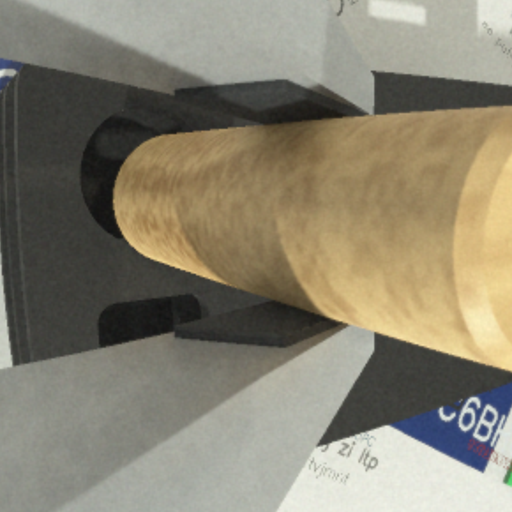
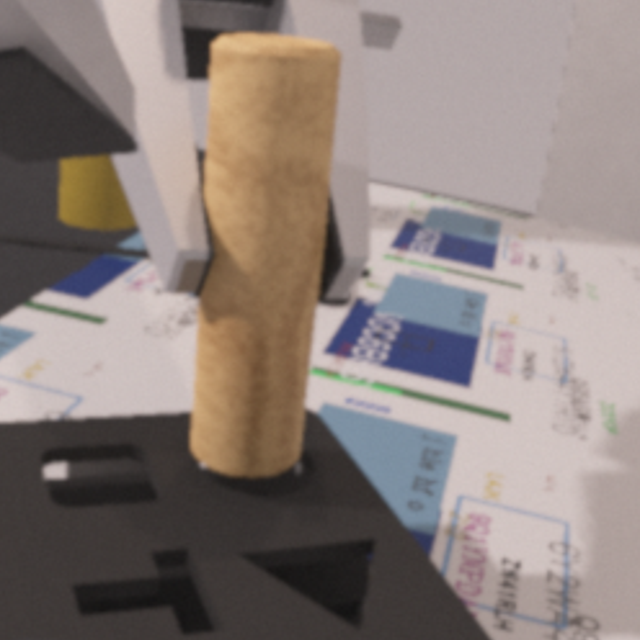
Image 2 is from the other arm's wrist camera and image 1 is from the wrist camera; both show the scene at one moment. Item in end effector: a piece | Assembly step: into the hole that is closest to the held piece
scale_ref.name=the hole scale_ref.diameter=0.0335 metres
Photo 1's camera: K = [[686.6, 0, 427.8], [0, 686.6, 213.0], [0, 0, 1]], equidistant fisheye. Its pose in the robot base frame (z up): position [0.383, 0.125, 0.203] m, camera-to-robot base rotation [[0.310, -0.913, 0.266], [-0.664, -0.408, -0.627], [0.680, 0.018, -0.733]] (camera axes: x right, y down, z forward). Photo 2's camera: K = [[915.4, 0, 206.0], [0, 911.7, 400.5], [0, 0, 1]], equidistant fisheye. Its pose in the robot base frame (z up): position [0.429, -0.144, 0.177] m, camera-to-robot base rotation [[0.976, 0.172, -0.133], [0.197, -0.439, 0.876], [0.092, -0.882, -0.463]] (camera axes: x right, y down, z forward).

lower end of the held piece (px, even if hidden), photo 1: [170, 198]
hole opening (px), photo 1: [145, 175]
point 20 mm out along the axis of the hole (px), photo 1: [176, 172]
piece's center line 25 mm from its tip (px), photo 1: [214, 203]
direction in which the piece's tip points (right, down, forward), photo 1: [-0.68, -0.06, 0.73]
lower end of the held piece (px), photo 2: [245, 452]
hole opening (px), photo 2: [257, 462]
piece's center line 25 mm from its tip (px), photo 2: [252, 371]
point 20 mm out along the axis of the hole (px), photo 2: [266, 400]
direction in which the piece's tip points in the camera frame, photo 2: [-0.05, 0.88, 0.48]
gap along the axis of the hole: 6.1 mm
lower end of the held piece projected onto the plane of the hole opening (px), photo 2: [242, 471]
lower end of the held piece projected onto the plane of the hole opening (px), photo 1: [161, 198]

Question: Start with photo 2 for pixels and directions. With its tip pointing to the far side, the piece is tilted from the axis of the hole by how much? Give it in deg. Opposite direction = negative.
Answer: 1.0

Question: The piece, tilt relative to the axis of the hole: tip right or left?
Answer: right

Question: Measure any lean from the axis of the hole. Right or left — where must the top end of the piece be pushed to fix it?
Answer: It must be pushed to the right.

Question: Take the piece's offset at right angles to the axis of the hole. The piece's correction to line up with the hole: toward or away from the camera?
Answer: Away

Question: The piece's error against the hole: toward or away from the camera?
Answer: Toward

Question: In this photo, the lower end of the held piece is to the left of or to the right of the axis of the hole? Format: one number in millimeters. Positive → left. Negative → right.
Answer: 3.8

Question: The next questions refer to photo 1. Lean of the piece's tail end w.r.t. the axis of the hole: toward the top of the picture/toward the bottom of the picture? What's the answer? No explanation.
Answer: down

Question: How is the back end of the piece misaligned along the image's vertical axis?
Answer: Tilted down
